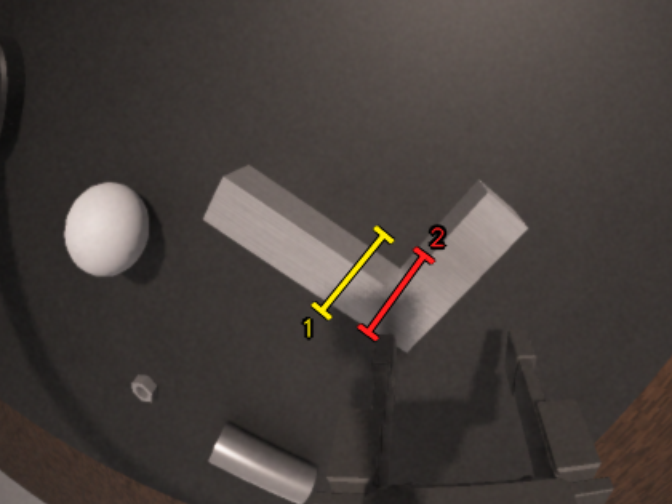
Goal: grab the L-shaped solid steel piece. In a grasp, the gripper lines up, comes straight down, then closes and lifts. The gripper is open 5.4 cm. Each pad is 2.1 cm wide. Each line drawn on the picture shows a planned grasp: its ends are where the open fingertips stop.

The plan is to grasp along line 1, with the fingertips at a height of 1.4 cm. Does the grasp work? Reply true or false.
true
